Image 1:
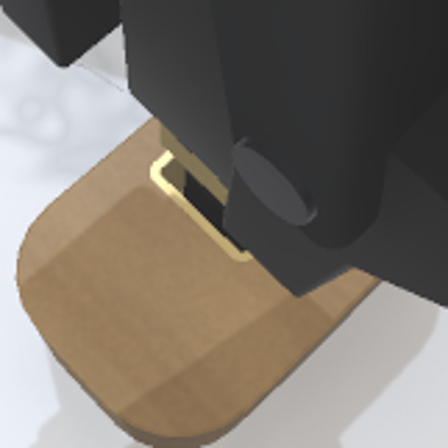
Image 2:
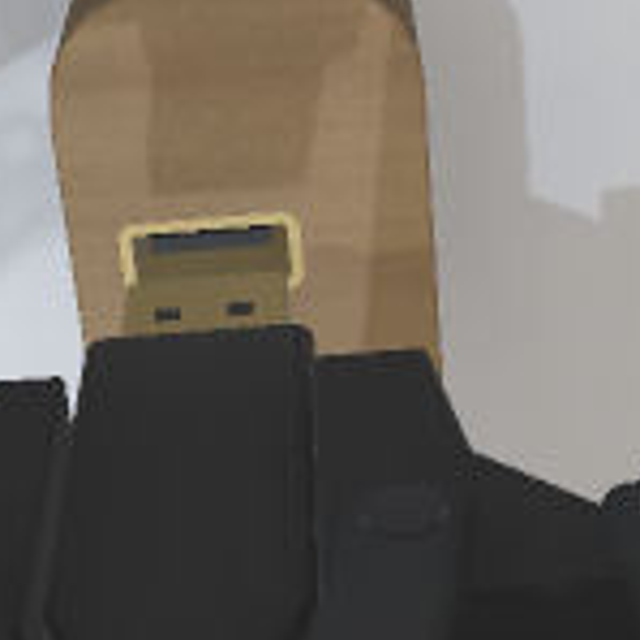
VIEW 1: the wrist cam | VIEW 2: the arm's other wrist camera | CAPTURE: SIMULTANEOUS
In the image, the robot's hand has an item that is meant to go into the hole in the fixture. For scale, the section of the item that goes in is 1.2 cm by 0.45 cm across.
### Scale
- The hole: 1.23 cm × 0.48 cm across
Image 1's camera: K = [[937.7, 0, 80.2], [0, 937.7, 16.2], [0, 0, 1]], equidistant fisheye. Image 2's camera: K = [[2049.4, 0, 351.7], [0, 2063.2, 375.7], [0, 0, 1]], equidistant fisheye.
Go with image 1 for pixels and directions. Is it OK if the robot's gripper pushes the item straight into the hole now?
Yes. It's lined up and straight, so push it straight in.
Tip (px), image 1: (220,170)
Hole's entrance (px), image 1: (216,197)
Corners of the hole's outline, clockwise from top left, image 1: (157,171), (191,141), (276,222), (242,254)
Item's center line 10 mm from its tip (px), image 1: (226,126)
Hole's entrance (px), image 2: (211,256)
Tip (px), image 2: (209,302)
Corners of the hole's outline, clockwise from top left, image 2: (130,235), (287,222), (292,277), (137,290)
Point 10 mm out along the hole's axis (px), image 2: (207,317)
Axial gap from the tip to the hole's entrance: 8 mm
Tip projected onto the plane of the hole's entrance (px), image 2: (213,256)
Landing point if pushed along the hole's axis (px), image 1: (216,197)
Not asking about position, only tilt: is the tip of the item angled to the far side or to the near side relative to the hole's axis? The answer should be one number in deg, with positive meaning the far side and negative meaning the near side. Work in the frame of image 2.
0
